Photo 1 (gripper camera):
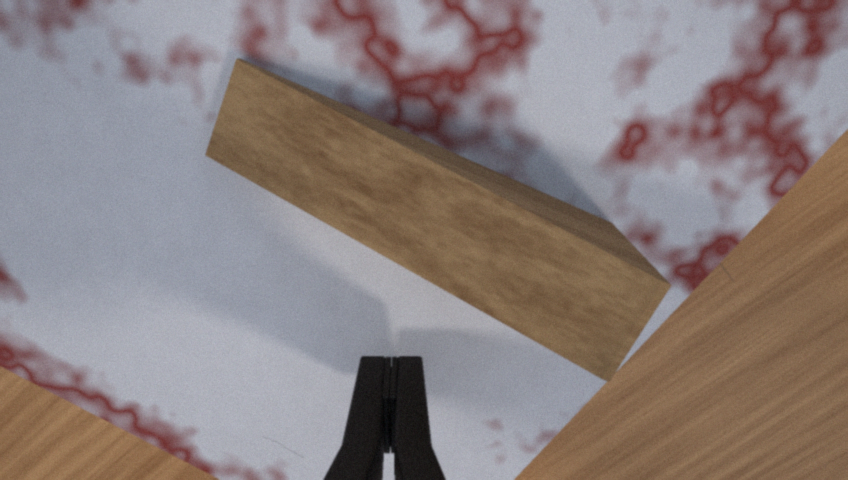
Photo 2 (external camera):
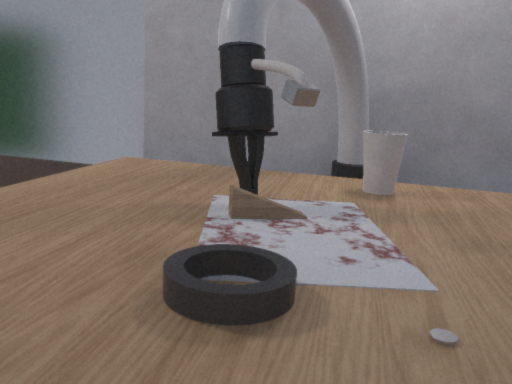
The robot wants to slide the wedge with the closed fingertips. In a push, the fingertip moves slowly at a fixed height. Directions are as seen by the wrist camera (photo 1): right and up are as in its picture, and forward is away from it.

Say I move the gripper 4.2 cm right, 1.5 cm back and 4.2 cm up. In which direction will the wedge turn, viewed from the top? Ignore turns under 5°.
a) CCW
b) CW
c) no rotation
a
